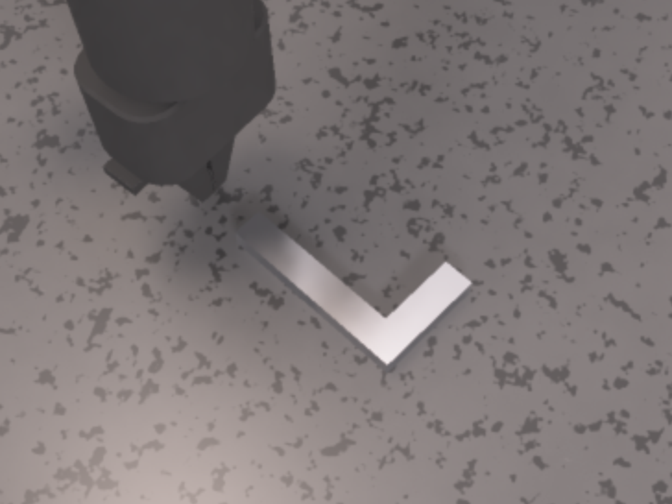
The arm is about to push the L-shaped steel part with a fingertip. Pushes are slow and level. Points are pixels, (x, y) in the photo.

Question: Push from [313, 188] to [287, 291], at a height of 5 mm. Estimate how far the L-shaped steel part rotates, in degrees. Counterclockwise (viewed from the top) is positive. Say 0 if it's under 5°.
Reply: 28
